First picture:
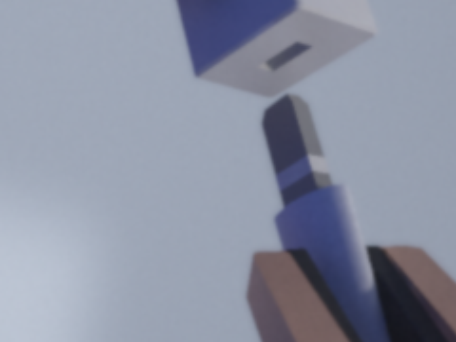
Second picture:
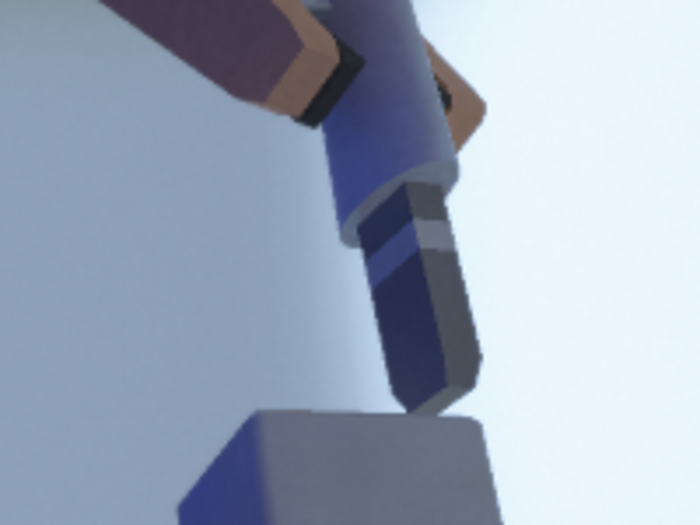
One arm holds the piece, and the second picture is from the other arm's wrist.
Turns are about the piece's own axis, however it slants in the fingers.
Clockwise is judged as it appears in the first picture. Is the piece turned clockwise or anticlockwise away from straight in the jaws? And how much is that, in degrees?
Clockwise, 21°
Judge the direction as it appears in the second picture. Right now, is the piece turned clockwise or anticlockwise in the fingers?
Anticlockwise
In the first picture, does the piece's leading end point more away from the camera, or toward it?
Away
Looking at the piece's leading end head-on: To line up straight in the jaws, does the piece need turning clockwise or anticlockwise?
Clockwise
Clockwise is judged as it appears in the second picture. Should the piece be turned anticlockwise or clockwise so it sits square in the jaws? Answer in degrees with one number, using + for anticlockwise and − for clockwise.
-21
